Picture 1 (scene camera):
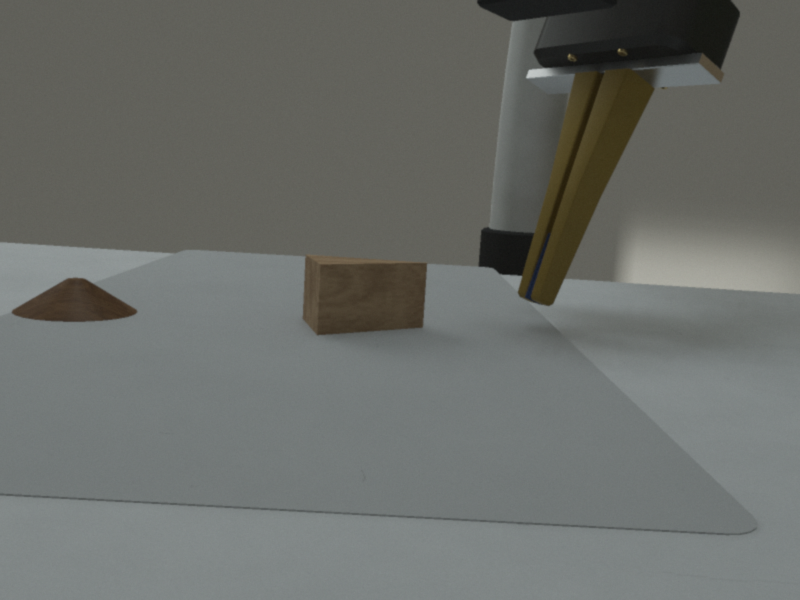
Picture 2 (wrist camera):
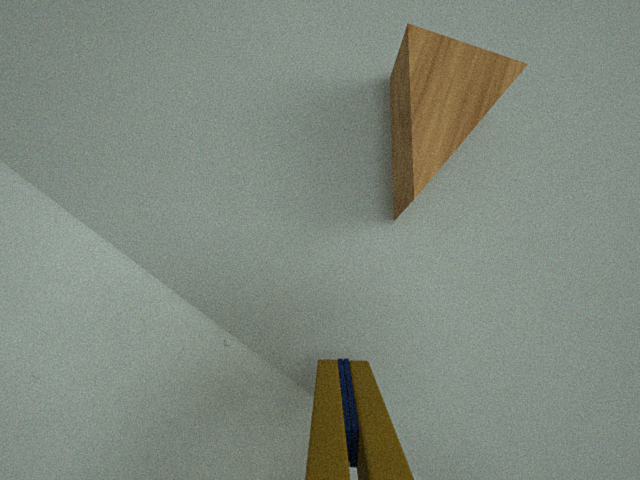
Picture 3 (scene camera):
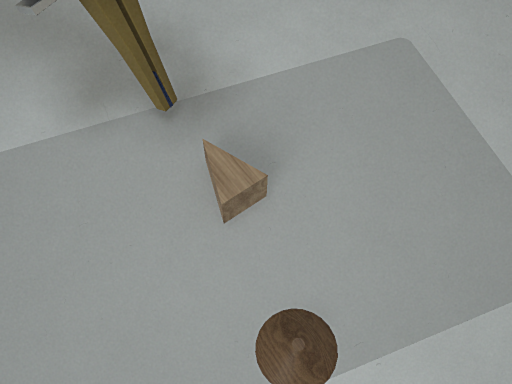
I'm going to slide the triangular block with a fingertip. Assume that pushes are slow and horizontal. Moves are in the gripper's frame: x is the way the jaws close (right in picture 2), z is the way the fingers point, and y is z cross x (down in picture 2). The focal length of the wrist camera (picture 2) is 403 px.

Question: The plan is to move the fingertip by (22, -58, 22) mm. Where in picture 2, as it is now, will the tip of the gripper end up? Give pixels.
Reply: (406, 195)

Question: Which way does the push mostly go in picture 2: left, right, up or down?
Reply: up

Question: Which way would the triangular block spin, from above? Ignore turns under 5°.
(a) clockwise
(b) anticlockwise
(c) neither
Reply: c

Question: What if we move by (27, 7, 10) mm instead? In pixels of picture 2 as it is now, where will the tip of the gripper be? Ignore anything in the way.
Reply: (414, 377)

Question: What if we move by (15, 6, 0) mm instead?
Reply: (385, 389)

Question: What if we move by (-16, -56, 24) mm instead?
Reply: (300, 195)
